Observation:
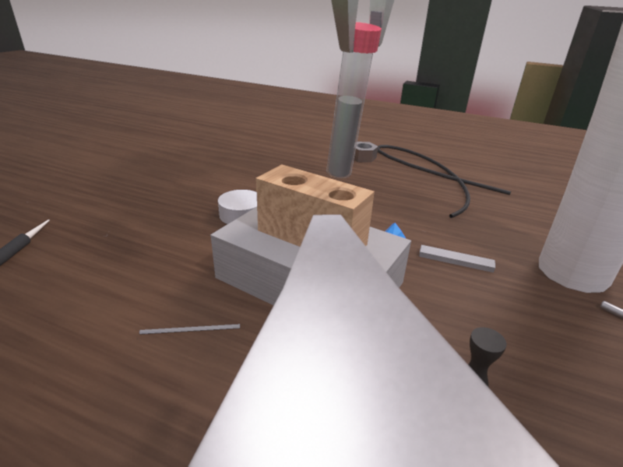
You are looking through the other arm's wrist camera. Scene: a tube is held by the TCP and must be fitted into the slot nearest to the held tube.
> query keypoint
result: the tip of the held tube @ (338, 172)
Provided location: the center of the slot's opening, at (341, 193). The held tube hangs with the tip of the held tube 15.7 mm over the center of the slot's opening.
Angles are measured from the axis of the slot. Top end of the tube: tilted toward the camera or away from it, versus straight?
Toward
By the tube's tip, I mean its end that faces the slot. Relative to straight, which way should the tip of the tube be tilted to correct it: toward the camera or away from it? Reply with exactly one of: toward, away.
toward
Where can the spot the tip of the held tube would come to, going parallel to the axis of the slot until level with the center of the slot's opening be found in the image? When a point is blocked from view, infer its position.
(337, 190)
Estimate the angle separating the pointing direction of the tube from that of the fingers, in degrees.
6
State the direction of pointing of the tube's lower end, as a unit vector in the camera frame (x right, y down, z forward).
[-0.11, 0.79, 0.61]
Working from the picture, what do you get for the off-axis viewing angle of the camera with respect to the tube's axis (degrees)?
62
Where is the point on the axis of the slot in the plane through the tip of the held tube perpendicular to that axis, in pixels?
(342, 175)
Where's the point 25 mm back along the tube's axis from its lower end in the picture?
(343, 143)
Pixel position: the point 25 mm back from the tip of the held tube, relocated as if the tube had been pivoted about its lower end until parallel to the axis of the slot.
(341, 142)
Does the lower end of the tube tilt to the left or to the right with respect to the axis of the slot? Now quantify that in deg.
4° left
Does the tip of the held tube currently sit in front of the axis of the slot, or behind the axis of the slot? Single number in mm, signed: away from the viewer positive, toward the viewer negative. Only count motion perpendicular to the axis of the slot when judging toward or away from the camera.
5
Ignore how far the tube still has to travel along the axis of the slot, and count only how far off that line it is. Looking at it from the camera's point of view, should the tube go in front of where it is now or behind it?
front
